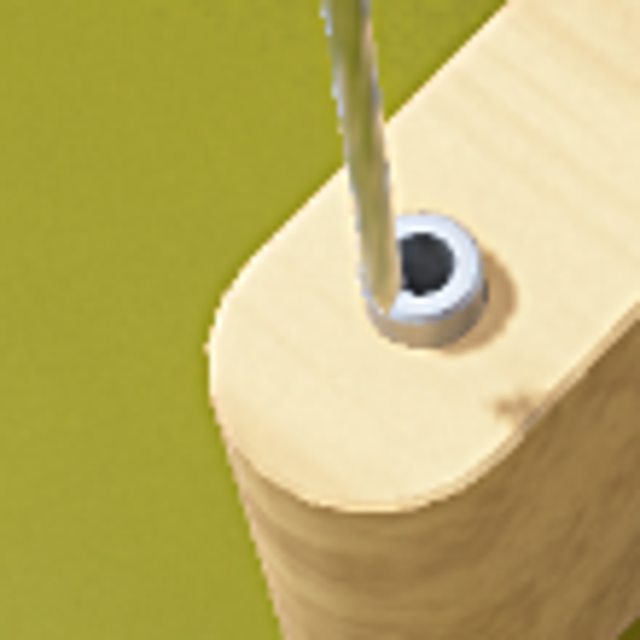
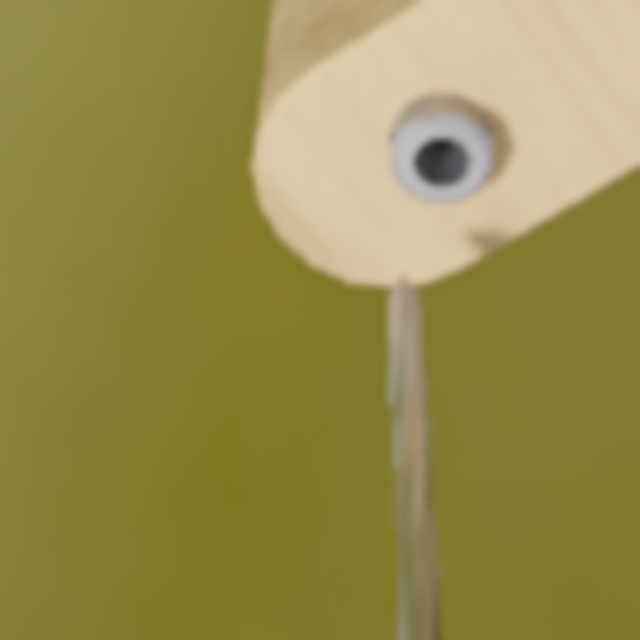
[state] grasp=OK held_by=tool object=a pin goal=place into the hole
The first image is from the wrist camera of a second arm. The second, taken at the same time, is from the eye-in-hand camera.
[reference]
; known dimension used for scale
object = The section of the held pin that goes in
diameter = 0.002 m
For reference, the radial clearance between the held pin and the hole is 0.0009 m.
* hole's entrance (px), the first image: [420, 263]
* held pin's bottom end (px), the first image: [387, 312]
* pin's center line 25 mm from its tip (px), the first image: [352, 53]
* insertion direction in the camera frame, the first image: [0.00, 0.35, 0.94]
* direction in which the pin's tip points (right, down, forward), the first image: [-0.01, 0.39, 0.92]
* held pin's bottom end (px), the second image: [403, 275]
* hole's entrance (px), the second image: [442, 162]
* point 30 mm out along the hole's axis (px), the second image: [451, 428]
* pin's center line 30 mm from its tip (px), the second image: [417, 556]
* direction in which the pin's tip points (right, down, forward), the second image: [-0.04, -0.49, 0.87]
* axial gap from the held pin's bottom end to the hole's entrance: 5.8 mm
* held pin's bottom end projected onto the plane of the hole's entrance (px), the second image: [402, 230]
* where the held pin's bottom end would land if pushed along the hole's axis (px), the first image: [396, 359]

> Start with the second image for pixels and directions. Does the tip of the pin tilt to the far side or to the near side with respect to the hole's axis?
far side

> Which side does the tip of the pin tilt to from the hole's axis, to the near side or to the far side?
far side

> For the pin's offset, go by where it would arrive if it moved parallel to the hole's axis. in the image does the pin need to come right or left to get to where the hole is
right

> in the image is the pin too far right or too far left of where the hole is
too far left

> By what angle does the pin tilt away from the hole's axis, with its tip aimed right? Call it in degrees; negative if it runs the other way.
-1

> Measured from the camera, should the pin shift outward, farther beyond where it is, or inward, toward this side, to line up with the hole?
Inward

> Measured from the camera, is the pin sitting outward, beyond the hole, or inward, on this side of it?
Outward
